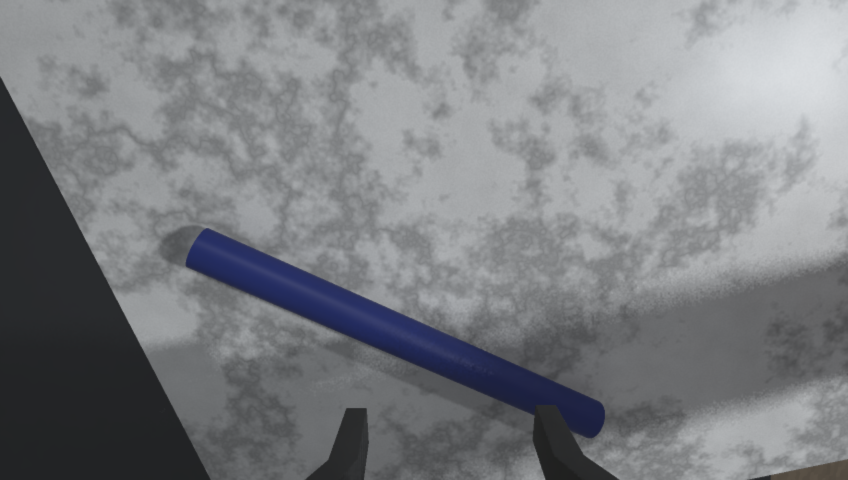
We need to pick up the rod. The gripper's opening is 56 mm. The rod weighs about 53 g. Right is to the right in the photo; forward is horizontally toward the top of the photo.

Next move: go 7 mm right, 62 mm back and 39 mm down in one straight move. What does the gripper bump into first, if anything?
Nothing
